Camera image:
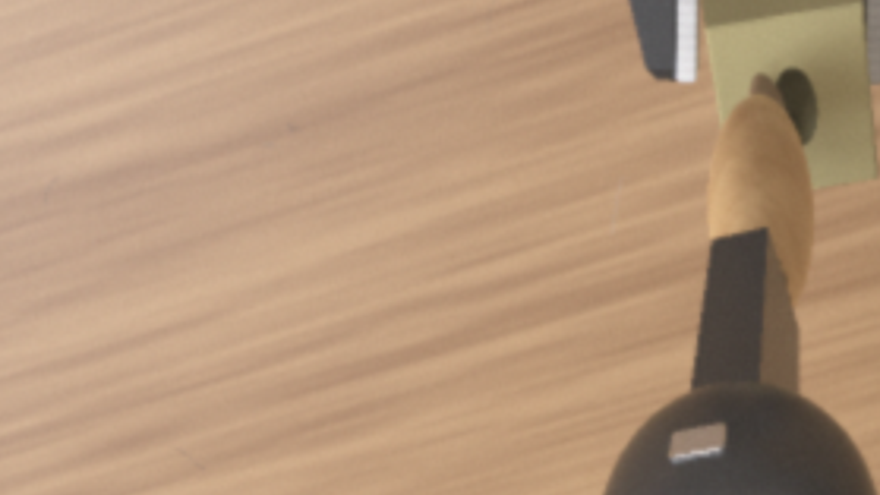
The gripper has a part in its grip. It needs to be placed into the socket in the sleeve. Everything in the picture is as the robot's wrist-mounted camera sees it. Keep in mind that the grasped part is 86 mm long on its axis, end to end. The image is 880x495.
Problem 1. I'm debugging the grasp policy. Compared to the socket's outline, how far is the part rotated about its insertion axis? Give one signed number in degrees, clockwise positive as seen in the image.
-8°

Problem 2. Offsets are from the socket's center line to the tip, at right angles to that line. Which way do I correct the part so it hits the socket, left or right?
right

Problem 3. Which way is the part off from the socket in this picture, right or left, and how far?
Left, 3.1 mm

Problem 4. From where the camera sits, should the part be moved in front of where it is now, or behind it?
behind

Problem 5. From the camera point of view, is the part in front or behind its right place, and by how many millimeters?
In front, 1.1 mm

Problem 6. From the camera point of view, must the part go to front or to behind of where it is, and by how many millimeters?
To behind, 1.1 mm

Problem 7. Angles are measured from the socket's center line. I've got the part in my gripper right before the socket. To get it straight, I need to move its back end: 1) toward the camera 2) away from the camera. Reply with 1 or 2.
2

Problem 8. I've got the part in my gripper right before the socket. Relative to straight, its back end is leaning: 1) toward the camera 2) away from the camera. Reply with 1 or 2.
1

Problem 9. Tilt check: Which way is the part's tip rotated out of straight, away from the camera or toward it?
The tip is rotated 4° away from the camera.

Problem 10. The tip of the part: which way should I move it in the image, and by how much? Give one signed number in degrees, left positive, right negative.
6°
